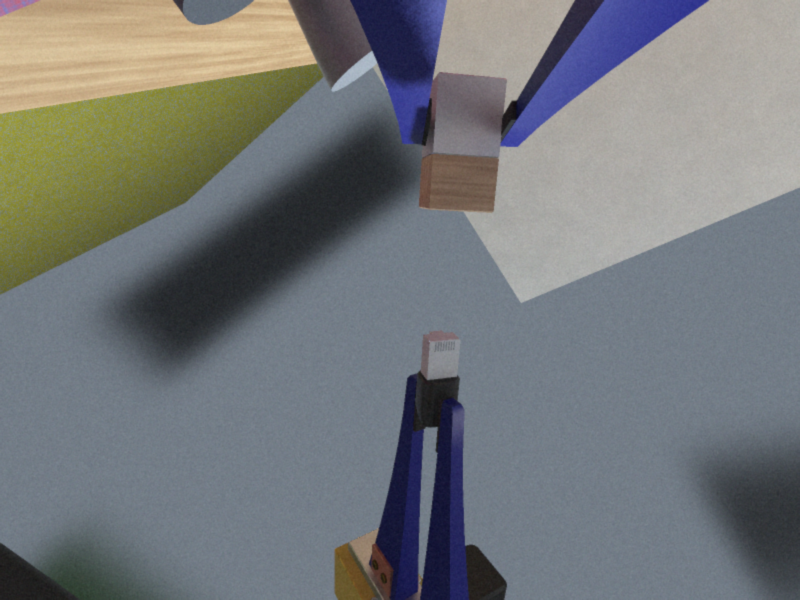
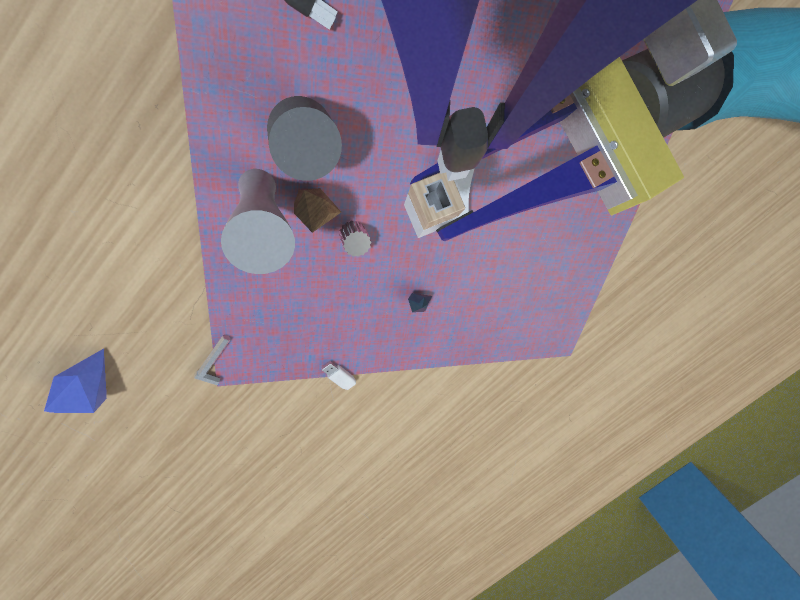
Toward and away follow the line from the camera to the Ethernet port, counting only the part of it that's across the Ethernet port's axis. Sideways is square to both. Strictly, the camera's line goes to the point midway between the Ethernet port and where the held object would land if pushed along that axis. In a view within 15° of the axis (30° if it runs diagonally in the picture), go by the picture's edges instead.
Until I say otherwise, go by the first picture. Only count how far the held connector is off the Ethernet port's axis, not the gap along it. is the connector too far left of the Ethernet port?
yes

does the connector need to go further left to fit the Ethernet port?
no

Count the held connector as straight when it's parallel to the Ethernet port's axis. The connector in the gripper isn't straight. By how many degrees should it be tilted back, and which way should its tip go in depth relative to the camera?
5°, tip away from the camera

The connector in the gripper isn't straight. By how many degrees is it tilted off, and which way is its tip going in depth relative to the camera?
5°, tip toward the camera

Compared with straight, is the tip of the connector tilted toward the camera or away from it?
The tip is tilted 5° toward the camera.

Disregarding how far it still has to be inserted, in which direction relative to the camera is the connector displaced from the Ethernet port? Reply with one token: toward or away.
away

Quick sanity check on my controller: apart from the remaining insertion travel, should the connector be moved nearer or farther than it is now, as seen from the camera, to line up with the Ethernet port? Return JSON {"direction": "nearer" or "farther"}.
{"direction": "nearer"}
